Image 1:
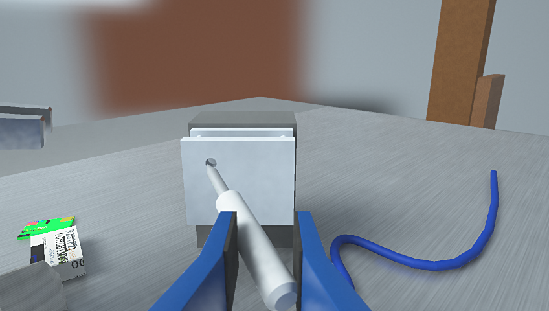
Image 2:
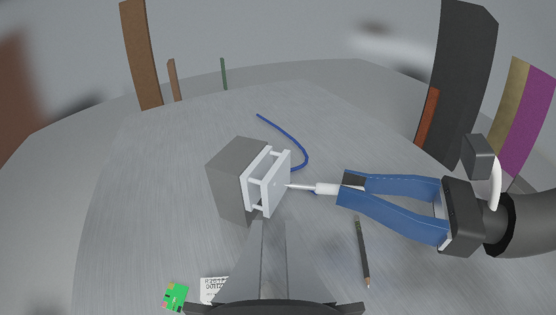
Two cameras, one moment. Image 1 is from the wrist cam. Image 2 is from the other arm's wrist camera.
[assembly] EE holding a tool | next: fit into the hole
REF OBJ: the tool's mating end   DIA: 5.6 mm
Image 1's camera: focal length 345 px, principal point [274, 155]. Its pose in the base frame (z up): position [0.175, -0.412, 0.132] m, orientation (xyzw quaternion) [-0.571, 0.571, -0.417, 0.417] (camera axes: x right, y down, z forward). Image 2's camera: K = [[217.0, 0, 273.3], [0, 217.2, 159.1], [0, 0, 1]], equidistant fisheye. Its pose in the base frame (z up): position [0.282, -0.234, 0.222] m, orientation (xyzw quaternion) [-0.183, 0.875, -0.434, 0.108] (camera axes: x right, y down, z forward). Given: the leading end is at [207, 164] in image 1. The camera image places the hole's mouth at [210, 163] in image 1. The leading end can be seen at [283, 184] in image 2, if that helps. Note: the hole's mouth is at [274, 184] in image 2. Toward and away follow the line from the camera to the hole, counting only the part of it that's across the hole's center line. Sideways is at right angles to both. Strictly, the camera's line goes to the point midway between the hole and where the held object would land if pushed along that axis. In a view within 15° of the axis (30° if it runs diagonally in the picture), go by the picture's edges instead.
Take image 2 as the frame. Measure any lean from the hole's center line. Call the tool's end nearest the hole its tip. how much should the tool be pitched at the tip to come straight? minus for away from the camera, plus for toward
-26°
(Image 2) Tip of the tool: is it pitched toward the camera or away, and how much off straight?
Toward, 26°
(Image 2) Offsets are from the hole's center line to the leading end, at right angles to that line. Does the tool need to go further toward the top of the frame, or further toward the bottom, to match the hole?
Further toward the bottom
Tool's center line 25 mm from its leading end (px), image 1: [222, 190]
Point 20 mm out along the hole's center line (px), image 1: [203, 176]
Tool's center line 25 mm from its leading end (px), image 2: [308, 187]
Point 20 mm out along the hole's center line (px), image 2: [293, 189]
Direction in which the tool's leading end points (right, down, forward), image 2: [-0.99, -0.11, -0.11]
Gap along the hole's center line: 10 mm
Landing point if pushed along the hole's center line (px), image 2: [274, 182]
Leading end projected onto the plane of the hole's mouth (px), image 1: [211, 158]
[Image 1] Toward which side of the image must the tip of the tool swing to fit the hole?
Right
